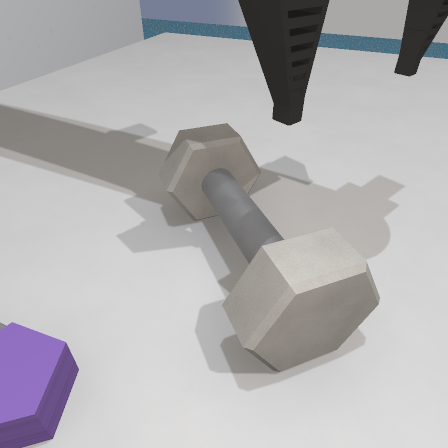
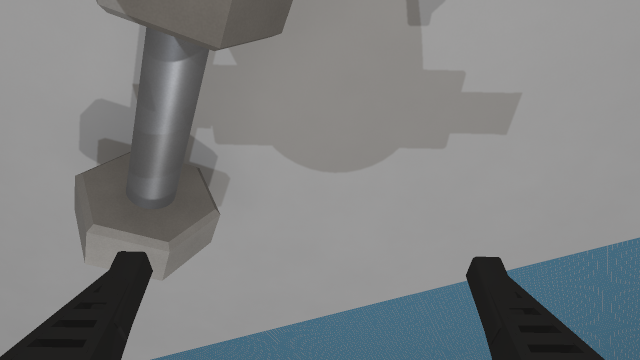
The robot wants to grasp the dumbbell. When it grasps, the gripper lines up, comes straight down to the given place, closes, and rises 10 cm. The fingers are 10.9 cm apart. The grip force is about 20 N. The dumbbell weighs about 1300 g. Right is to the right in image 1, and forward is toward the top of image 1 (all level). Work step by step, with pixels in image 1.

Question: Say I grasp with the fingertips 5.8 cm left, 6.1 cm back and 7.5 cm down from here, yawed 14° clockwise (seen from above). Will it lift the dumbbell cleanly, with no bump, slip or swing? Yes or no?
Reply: Open fingertips: (159, 299) and (326, 234)
Their height above the table: 2.6 cm
Way in: clear.
The fingers overlap it by 1.8 cm from their tips.
Width at the pads: 2.5 cm
Once gripped, the pads press on it about 10° from head-on.
Weight: about 1300 g
Center of mass: (246, 223), 2.7 cm horizontally from the middle of where it's gripped
That's more twist than the pads can resist.
Answer: No
